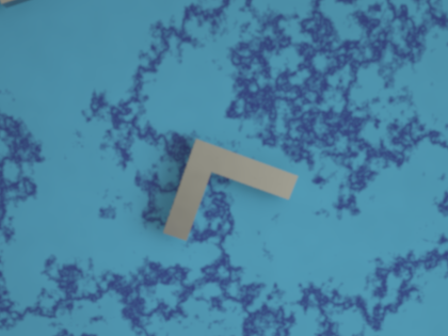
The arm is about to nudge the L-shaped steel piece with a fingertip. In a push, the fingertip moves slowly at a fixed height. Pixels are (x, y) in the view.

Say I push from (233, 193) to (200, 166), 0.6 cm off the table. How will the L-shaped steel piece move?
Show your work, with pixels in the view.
In the view, it goes mostly left.
The center of mass is at (219, 182).
The push's line passes through the center of mass.
Pushing left, through the center of mass, slides it with almost no turn.
Answer: It slides along with almost no turn.
